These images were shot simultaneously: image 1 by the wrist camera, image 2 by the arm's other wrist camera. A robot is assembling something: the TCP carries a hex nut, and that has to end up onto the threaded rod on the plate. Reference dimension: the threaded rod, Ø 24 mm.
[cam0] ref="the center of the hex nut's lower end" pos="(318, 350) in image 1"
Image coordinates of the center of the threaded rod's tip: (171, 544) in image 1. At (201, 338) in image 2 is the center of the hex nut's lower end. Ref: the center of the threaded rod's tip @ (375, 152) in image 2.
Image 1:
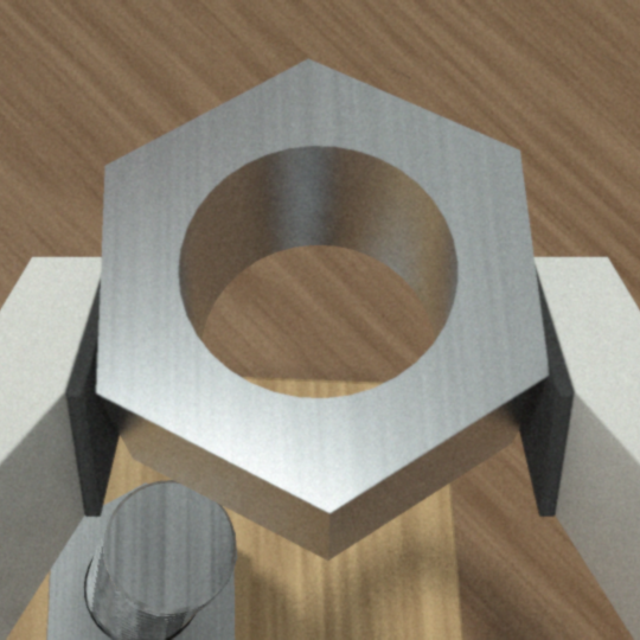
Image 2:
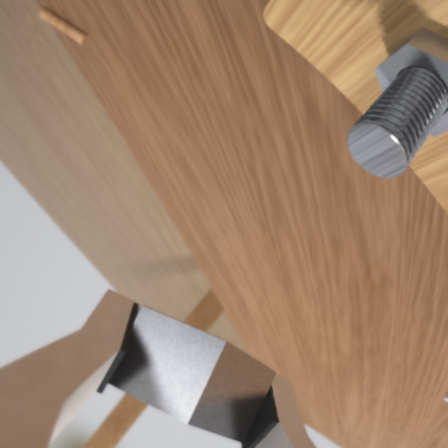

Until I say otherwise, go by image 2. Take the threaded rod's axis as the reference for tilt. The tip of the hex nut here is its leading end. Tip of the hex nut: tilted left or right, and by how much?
Left by 13°

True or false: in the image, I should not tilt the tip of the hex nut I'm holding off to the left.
True

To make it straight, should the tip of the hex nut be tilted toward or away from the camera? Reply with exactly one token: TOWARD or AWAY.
AWAY

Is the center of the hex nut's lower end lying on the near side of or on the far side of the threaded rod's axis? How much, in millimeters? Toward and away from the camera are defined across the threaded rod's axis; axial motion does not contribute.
Far side, 3.1 mm

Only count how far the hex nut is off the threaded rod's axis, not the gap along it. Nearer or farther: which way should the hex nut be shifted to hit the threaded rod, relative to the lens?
Nearer

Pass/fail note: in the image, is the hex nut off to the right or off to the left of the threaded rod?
Off to the left

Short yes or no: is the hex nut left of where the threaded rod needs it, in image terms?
Yes
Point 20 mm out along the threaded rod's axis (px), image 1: (186, 520)
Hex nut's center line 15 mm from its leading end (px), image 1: (318, 291)
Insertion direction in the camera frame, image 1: [-0.24, 0.37, 0.90]
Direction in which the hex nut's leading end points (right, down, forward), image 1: [0.00, 0.39, 0.92]
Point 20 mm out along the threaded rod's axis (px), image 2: (348, 187)
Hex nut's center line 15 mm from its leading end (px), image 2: (177, 389)
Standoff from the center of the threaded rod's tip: 87.0 mm
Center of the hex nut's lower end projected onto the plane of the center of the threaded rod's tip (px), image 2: (358, 146)
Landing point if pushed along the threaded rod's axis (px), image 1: (199, 520)
